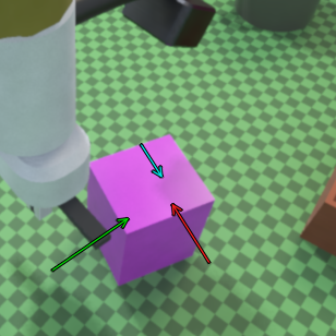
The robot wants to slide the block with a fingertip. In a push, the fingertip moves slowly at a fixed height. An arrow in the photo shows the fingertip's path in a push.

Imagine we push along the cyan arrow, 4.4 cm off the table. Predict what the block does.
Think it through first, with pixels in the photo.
The push goes from [141, 144] to [161, 176].
In the photo, it goes mostly down.
The center of mass is at [143, 212]. Projected to the push's height, it's at [144, 207].
The push's line passes right of the center of mass.
Pushing down, right of the center of mass, turns it clockwise.
Answer: It slides, and turns clockwise by about 25° (seen from above).
